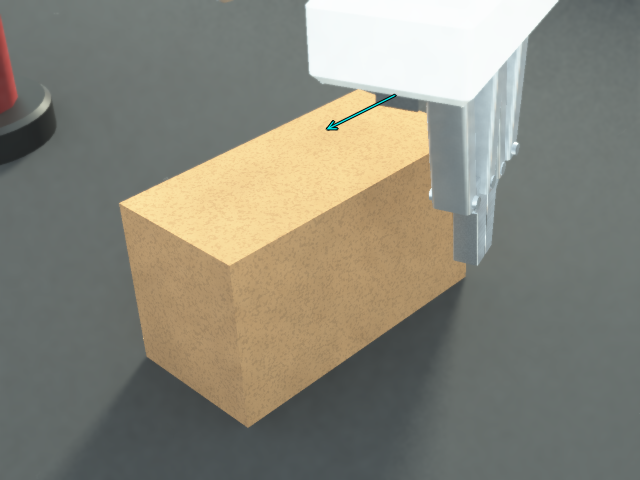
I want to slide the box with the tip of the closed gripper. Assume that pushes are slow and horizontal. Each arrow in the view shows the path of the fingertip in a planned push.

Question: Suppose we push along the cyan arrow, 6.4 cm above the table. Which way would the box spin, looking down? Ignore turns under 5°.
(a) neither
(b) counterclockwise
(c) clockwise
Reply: b
